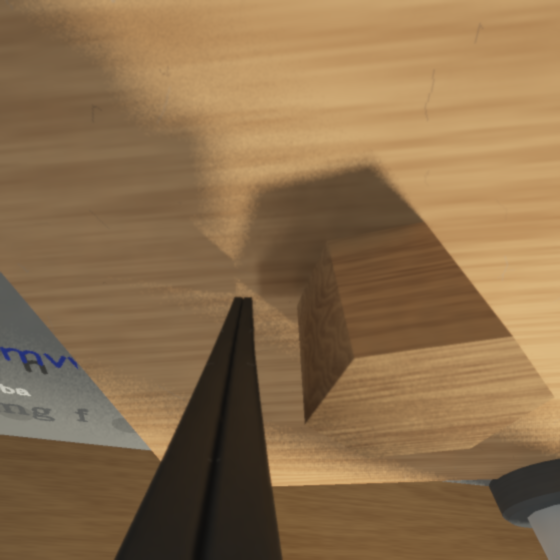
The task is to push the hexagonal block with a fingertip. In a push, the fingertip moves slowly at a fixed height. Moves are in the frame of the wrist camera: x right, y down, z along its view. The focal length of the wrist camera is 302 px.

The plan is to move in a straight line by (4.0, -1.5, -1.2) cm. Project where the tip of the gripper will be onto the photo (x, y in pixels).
(385, 260)

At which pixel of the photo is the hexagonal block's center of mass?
(395, 340)

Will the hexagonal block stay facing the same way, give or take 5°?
No
